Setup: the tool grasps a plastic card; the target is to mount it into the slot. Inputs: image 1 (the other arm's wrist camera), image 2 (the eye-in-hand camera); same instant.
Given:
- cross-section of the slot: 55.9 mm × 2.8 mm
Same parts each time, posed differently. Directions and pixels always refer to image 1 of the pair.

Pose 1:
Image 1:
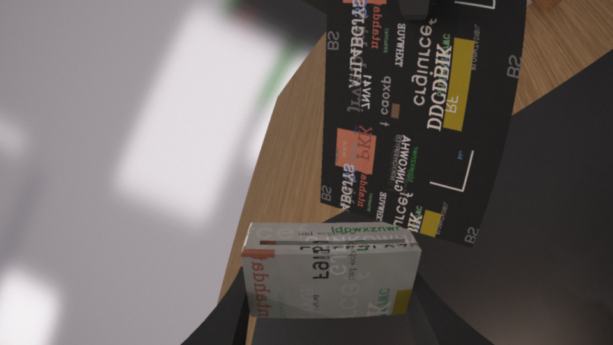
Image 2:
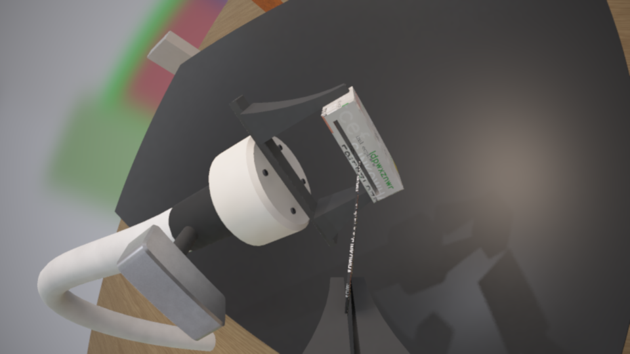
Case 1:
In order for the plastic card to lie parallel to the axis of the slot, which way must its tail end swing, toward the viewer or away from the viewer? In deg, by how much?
away, 5.3°
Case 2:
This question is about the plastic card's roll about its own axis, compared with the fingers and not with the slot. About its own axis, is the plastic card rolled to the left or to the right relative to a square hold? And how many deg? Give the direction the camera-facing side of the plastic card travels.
right, 0.4°
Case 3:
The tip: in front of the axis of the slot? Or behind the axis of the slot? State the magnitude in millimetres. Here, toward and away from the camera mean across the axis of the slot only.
in front, 6.7 mm
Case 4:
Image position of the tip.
(393, 224)
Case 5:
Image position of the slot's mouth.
(334, 242)

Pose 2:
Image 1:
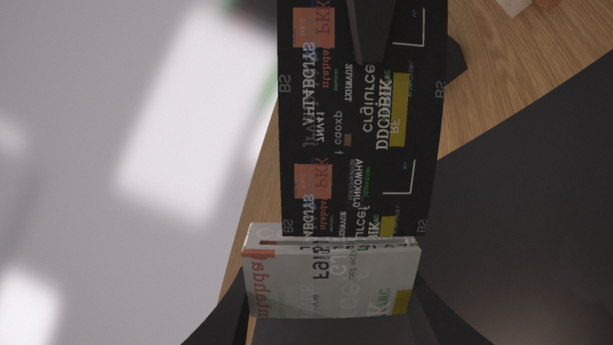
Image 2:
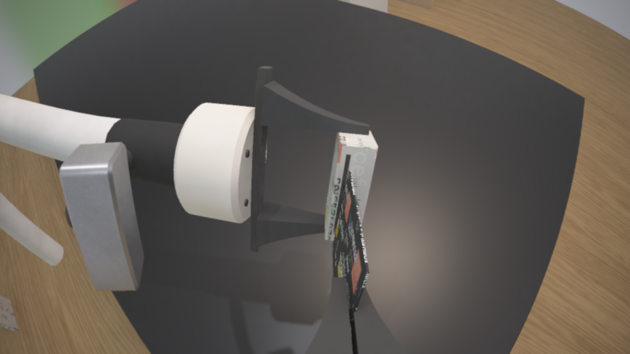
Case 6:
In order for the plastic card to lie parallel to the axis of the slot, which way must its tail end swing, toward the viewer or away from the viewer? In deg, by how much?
0.0°
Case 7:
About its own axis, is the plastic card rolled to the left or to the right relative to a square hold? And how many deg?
left, 9.6°
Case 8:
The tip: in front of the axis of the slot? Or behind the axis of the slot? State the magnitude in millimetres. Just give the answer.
behind, 2.0 mm
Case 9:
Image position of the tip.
(354, 236)
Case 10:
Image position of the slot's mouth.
(334, 242)

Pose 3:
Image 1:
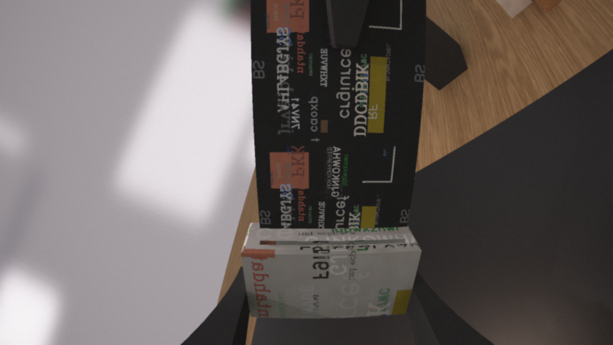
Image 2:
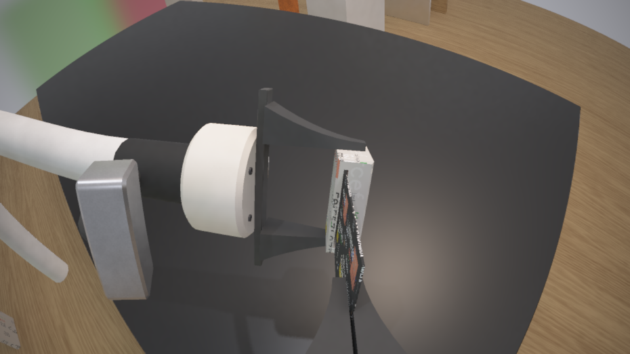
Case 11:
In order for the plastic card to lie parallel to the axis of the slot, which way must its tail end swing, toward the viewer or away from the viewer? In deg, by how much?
0.0°
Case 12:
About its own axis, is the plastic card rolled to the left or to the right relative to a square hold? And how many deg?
left, 6.3°
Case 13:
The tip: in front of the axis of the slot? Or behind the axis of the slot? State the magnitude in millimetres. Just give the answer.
in front, 0.3 mm
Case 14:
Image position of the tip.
(335, 228)
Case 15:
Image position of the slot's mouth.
(334, 242)

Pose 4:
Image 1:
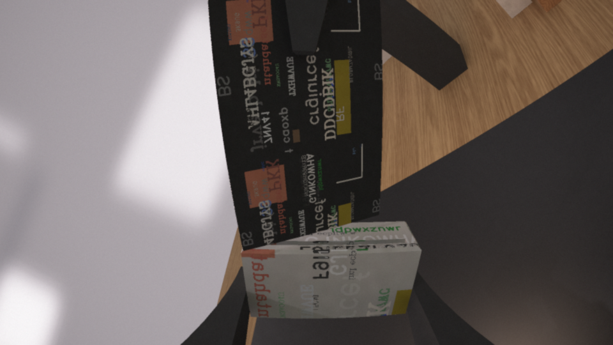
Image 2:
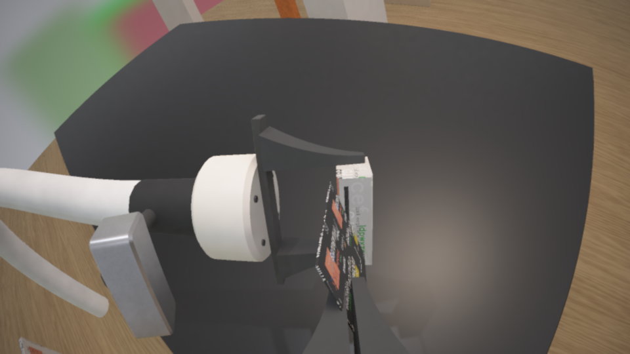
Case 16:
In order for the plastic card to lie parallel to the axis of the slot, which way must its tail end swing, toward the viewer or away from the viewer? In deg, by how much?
away, 2.2°
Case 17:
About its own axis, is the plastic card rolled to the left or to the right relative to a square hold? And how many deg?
right, 24.1°
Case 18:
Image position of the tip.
(315, 232)
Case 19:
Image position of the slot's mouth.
(334, 242)

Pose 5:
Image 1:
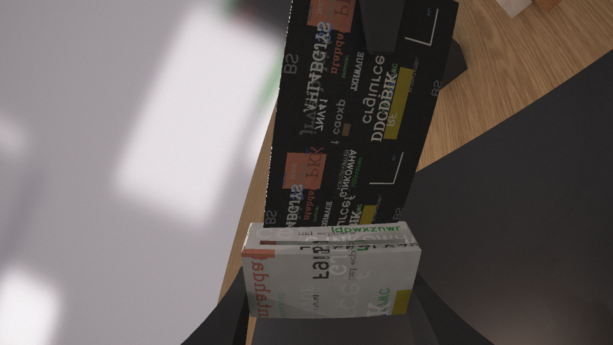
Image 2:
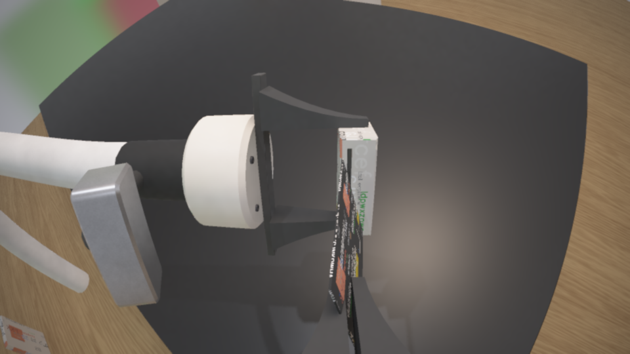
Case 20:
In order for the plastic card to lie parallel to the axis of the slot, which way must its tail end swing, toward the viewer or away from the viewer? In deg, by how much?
away, 4.4°
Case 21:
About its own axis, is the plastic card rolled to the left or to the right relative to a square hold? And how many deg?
right, 15.4°
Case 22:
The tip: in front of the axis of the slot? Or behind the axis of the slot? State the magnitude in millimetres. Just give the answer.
behind, 2.5 mm
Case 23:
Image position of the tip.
(336, 225)
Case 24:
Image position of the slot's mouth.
(334, 242)

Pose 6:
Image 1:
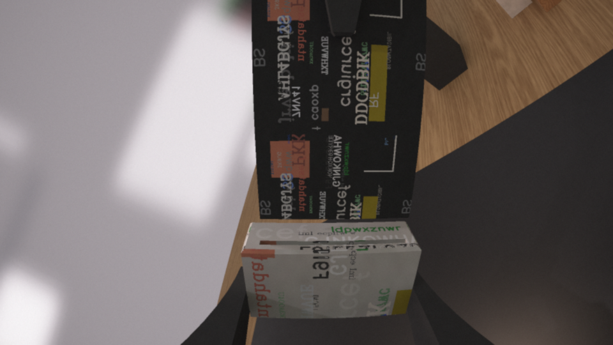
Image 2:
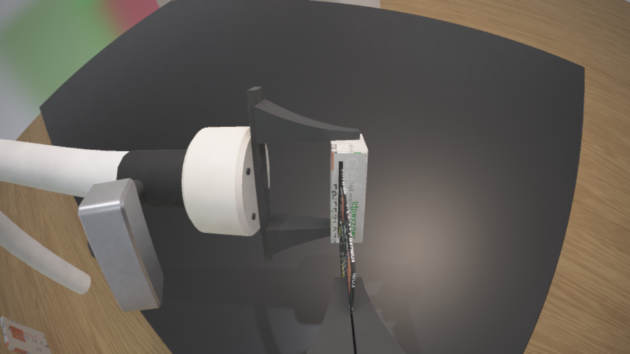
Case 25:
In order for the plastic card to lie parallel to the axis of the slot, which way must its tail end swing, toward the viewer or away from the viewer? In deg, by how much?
0.0°
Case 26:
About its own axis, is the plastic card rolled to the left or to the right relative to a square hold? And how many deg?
0.0°
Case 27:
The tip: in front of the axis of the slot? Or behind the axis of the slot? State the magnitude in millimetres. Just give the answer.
0.0 mm
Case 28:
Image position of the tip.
(336, 218)
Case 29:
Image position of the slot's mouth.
(334, 242)
